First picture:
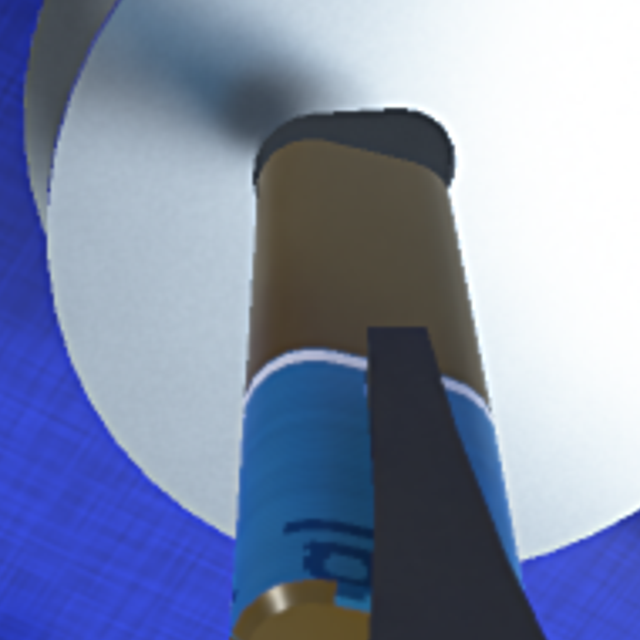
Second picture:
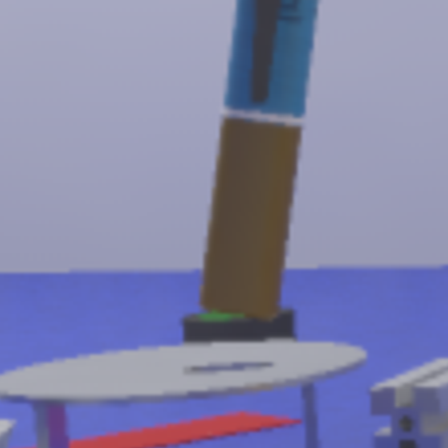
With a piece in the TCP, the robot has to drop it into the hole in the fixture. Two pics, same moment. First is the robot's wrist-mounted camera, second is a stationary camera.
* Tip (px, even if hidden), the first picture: [354, 197]
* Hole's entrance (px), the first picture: [355, 170]
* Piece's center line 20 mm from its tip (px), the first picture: [360, 280]
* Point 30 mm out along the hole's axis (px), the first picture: [431, 283]
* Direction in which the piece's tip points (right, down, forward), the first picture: [0.03, -0.54, 0.84]
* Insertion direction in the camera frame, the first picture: [-0.17, -0.52, 0.84]
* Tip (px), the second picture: [237, 313]
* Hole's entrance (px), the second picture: [228, 367]
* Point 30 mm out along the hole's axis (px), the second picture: [218, 243]
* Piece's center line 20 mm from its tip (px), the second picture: [248, 230]
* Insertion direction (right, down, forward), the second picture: [0.08, 0.99, 0.12]
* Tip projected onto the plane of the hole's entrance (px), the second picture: [241, 367]
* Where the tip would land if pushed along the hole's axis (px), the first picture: [326, 153]
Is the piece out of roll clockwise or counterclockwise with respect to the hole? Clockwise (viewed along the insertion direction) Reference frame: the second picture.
Clockwise
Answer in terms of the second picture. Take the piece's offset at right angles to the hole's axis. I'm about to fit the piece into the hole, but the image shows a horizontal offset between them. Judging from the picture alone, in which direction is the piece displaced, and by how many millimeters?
Right, 3.1 mm.
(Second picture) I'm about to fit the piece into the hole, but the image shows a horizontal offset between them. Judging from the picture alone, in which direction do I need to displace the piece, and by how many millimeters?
Left, 3.1 mm.
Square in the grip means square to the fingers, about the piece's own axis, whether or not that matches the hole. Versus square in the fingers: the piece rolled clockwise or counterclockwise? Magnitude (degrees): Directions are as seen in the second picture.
15° clockwise
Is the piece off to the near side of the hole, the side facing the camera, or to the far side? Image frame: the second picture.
near
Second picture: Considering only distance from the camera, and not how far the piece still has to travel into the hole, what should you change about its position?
Move it farther from the camera
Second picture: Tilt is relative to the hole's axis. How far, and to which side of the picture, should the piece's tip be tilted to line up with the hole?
12° to the right
